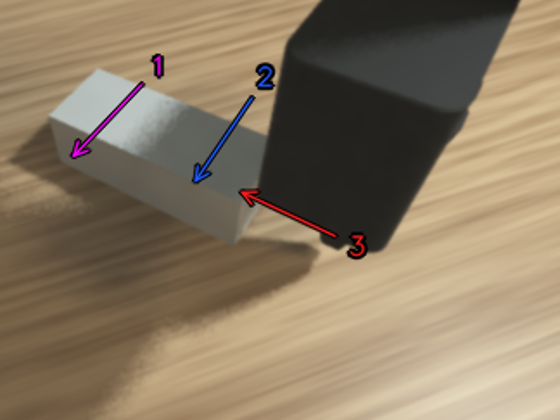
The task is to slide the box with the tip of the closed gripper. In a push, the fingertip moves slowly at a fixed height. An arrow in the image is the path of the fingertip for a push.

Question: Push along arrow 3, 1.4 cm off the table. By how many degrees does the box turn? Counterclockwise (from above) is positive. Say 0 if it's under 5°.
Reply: 0

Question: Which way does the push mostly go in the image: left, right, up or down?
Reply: left

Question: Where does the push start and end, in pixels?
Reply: From (335, 236) to (242, 192)
